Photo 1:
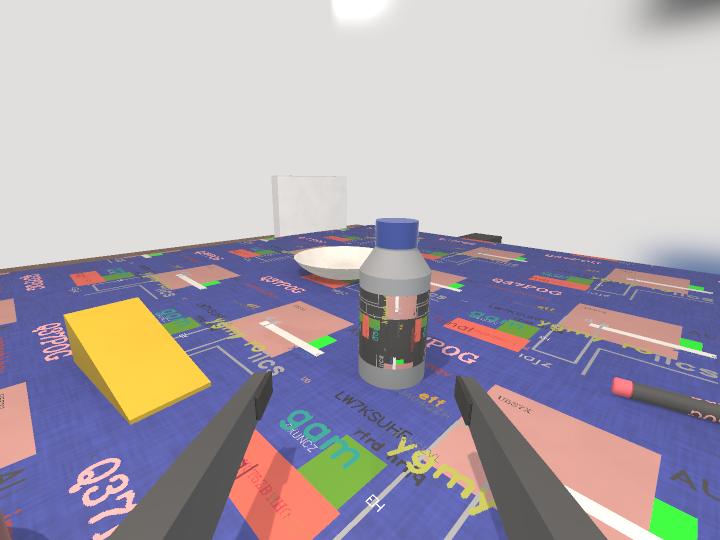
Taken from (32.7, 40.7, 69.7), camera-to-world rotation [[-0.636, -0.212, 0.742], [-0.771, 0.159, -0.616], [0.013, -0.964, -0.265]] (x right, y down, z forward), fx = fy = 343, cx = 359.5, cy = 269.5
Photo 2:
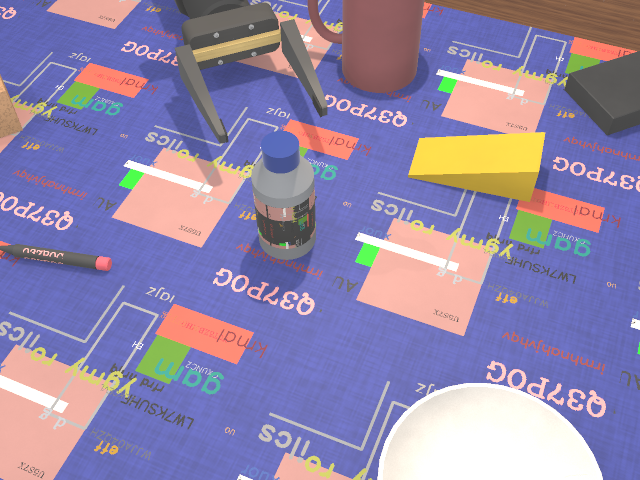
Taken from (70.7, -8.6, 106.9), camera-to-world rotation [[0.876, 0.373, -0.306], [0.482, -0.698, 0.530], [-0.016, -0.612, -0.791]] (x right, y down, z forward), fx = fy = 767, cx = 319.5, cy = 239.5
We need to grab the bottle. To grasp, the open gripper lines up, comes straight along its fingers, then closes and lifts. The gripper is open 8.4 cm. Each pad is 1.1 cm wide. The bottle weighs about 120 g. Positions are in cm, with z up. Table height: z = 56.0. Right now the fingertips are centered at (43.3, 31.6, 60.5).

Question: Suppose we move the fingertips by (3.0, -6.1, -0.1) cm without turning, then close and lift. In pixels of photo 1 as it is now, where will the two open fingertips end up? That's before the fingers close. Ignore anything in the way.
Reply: (340, 326) and (472, 328)

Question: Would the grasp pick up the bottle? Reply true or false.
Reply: false

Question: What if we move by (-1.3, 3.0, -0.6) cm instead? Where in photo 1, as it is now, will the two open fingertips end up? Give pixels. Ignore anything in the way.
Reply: (215, 439) and (434, 444)

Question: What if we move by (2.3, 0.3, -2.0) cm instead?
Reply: (249, 396) and (410, 400)
